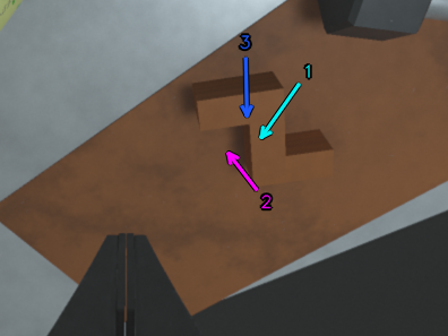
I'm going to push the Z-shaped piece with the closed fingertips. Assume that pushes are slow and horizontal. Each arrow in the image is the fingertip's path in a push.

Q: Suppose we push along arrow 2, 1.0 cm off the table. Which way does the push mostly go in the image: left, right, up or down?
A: up

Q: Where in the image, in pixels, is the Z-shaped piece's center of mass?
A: [262, 130]

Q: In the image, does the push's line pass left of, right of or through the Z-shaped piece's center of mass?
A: Left of it

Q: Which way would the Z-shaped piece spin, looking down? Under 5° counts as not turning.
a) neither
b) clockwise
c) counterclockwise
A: b
